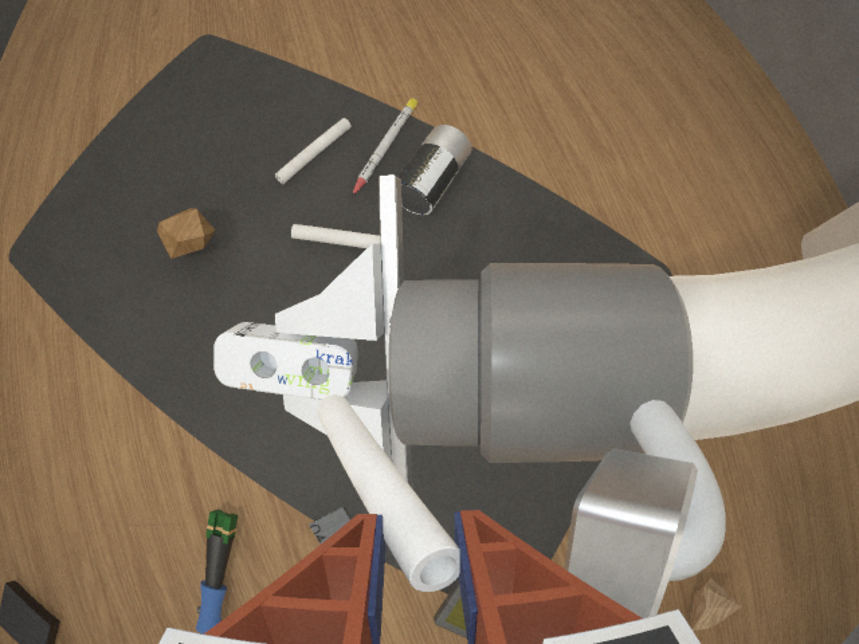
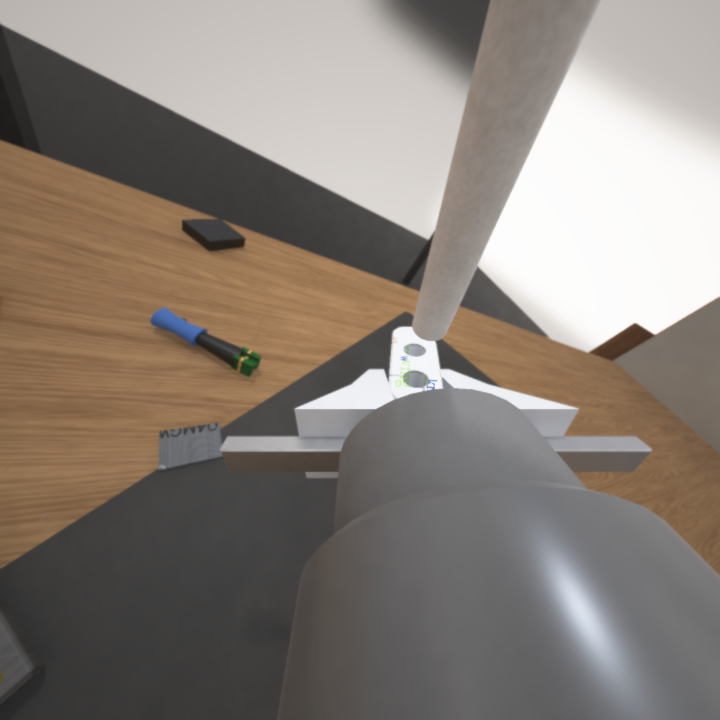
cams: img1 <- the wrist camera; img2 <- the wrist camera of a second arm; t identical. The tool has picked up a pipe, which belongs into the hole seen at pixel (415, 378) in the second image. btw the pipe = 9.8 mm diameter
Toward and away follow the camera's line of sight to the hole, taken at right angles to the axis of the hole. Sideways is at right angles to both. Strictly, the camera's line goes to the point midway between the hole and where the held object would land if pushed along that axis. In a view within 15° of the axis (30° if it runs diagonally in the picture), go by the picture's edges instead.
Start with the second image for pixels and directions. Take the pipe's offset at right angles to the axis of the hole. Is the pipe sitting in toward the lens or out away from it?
in
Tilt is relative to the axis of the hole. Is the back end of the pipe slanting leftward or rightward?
It slants rightward.
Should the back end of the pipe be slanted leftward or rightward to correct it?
It should be slanted leftward.
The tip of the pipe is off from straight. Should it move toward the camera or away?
toward
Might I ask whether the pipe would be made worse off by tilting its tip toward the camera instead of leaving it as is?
No
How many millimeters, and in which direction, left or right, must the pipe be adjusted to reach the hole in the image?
1.5 mm, left
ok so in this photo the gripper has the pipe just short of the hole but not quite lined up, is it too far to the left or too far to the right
too far to the right
